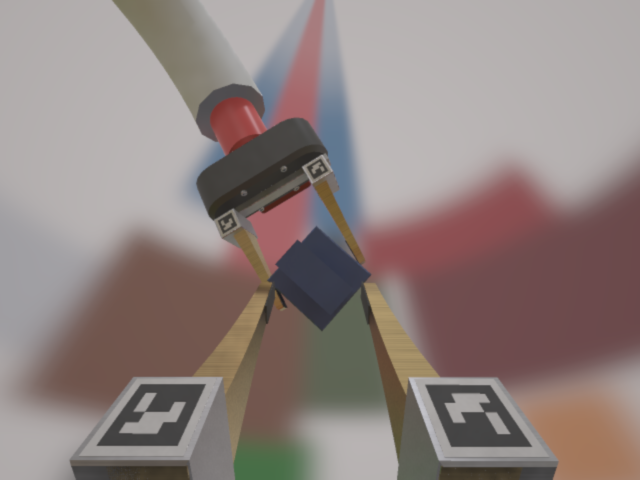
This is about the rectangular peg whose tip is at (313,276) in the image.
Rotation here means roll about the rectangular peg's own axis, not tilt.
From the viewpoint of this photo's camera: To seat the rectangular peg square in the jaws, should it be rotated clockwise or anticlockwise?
clockwise
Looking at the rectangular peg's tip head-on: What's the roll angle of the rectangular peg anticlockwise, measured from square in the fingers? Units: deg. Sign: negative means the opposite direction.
18
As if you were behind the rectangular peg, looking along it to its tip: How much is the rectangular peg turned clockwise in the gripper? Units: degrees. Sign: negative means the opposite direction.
18
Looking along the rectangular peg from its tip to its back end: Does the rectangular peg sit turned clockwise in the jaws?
no
